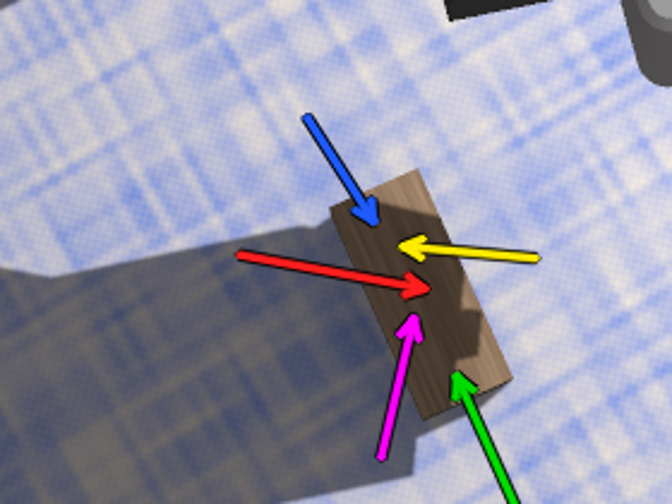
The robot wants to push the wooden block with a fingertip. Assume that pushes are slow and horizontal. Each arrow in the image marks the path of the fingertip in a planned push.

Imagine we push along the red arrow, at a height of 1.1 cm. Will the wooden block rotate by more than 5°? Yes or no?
Yes
